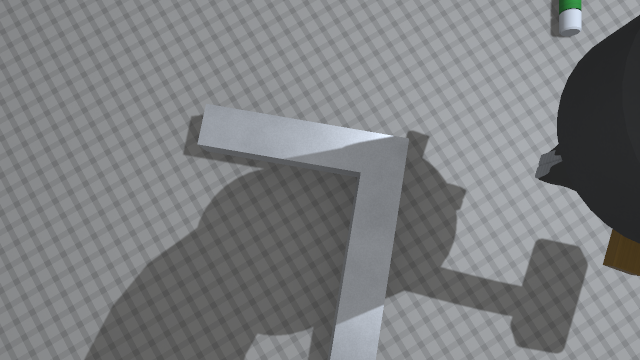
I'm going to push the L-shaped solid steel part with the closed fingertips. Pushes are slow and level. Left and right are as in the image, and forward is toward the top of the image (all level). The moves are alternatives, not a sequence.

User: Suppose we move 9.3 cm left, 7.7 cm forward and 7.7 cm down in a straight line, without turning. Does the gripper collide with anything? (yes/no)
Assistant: yes

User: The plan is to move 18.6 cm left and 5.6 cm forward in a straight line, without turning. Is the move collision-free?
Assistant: Yes

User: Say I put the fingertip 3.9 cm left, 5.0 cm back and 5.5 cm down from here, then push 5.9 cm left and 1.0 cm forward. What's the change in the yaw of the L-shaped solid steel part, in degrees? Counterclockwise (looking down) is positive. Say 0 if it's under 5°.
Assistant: -15

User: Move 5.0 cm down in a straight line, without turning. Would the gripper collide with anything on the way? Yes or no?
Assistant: No

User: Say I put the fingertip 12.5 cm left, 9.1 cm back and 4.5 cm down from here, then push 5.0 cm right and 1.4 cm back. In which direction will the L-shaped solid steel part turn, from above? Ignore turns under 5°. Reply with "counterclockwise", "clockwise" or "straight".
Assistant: counterclockwise

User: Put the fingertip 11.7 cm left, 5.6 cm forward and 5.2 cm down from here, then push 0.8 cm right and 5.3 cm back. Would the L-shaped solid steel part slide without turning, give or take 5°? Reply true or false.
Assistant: true

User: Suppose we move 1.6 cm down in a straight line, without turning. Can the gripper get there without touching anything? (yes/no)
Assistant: yes

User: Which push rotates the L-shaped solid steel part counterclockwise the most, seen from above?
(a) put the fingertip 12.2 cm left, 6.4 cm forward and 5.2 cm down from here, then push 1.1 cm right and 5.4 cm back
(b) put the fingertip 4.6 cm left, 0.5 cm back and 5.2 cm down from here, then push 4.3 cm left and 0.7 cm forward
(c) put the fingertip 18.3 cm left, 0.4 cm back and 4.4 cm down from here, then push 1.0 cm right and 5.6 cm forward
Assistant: (b)
